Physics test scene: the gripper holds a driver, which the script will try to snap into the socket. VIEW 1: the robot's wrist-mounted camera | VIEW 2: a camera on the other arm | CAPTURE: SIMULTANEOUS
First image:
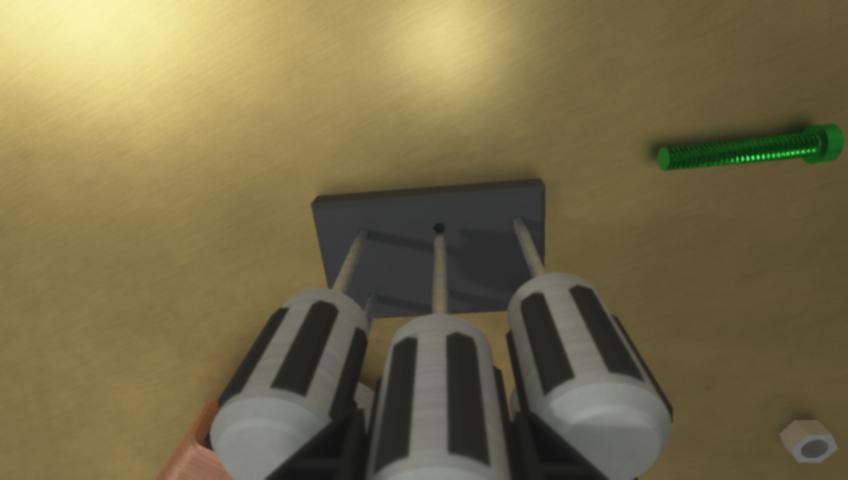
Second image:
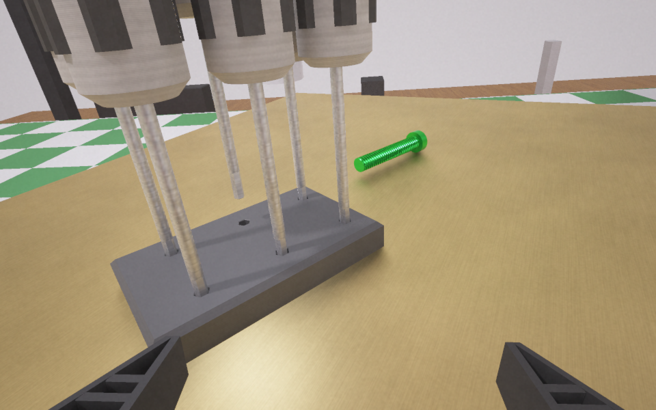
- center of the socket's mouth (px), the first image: [439, 228]
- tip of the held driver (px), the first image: [440, 240]
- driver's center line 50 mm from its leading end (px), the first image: [439, 329]
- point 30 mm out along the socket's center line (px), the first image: [438, 268]
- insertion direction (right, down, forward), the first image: [0.04, -0.41, 0.91]
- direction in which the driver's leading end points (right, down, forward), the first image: [0.03, -0.40, 0.92]
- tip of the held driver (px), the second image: [239, 197]
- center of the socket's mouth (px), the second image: [244, 222]
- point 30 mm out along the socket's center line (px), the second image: [227, 144]
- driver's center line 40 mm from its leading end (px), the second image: [215, 80]
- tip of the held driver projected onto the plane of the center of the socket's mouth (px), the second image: [244, 222]
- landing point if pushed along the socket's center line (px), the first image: [440, 228]
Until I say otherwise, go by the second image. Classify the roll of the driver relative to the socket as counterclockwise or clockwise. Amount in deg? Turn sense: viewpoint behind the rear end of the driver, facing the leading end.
clockwise, 5°
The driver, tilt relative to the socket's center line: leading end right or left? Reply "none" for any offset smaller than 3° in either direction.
none
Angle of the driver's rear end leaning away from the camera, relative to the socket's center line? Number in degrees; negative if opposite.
1
